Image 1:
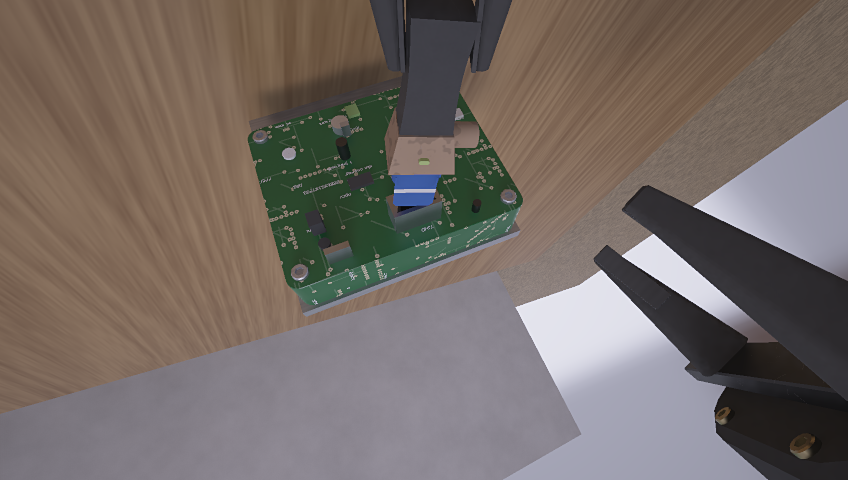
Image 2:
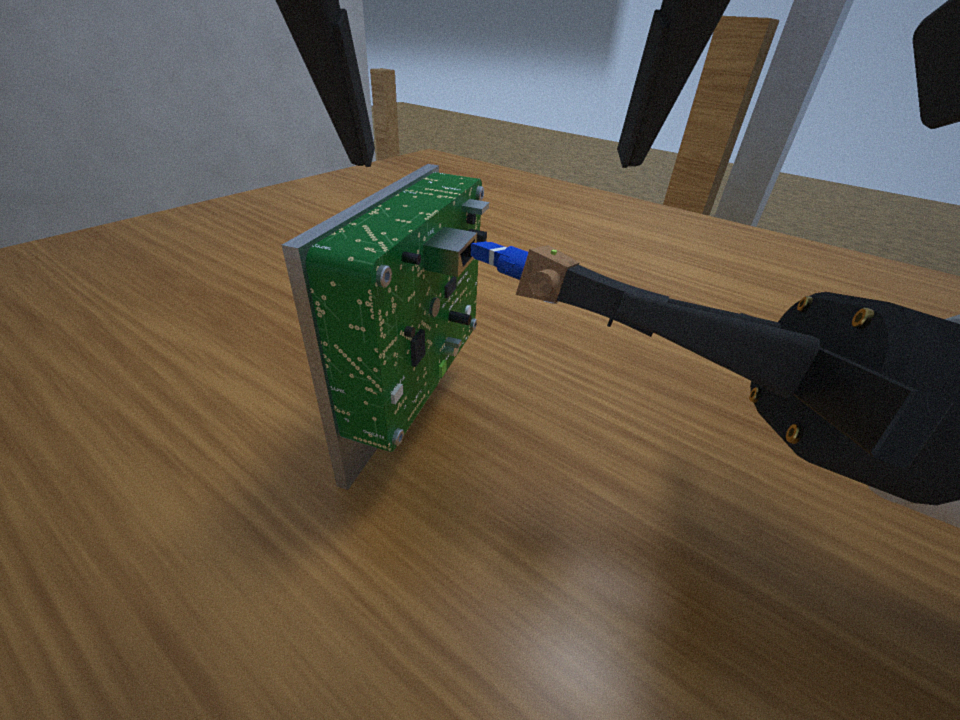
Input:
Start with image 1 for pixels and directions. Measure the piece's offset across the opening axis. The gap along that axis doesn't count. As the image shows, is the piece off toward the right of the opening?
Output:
No
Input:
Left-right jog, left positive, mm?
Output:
-0.8 mm
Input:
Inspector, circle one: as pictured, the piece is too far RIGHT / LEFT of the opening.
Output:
Left
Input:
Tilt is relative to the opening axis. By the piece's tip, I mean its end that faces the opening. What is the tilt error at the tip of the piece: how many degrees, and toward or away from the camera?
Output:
8.0° toward the camera
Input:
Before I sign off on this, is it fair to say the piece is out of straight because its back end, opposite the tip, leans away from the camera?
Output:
Yes
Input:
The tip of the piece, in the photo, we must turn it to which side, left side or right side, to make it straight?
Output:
right
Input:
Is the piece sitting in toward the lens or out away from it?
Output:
in
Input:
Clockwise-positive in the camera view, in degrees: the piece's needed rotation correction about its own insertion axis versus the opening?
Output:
-15.6°
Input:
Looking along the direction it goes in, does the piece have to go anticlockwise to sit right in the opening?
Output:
Yes
